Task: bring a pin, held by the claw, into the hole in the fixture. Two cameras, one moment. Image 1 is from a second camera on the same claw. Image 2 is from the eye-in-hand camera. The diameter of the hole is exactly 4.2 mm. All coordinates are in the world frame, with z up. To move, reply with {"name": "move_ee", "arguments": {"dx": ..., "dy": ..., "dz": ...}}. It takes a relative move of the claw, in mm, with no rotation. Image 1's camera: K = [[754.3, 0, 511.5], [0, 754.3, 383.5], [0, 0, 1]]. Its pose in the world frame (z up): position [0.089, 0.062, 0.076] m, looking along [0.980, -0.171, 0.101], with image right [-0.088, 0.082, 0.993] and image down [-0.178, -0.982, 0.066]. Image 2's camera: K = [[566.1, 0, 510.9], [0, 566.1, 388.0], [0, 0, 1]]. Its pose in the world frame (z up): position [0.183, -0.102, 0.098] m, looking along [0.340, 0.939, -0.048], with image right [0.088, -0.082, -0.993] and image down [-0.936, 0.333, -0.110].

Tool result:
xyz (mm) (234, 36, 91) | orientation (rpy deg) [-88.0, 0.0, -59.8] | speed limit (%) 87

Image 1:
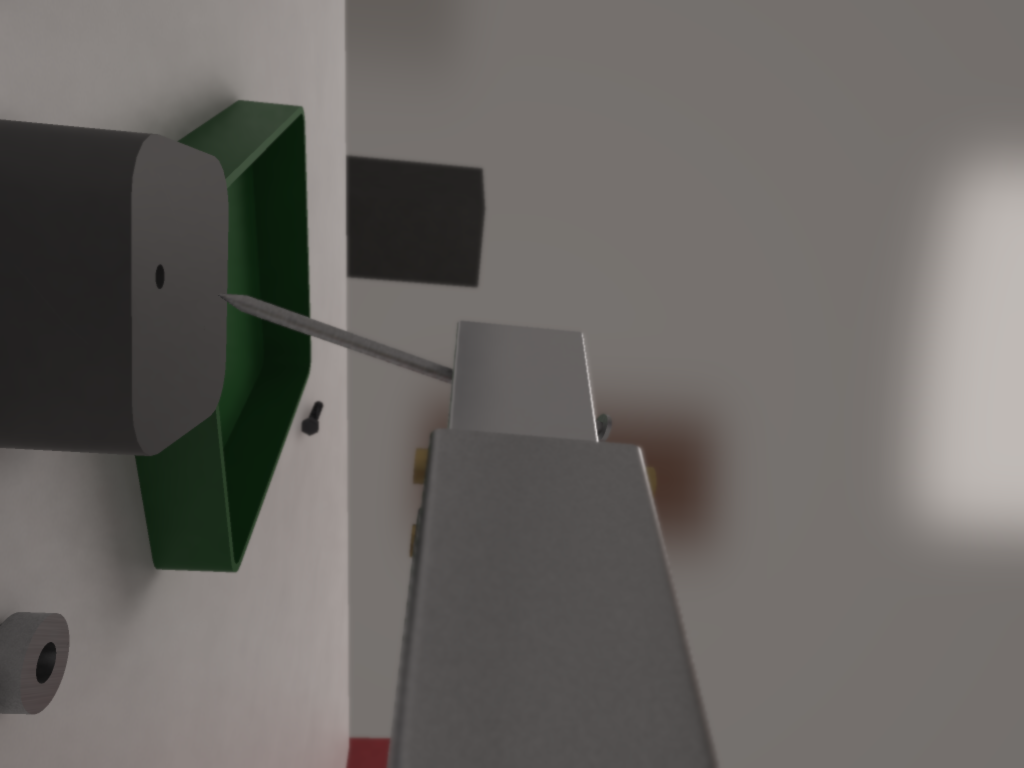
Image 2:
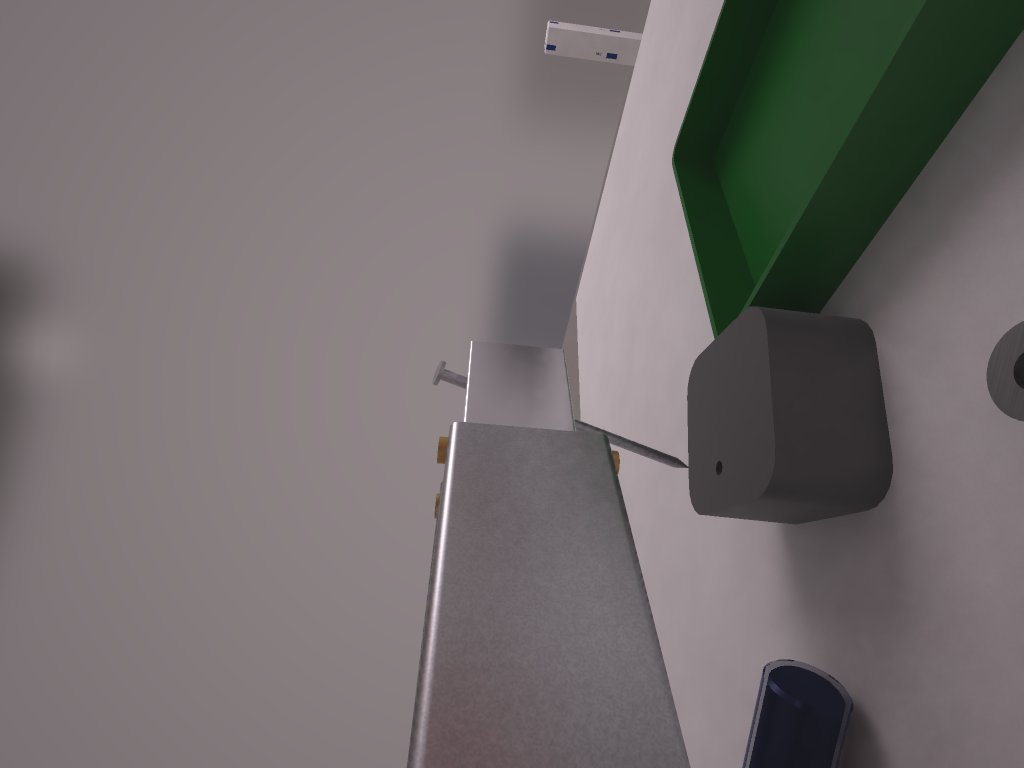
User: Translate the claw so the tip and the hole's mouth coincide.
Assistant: {"name": "move_ee", "arguments": {"dx": 1, "dy": 2, "dz": -10}}
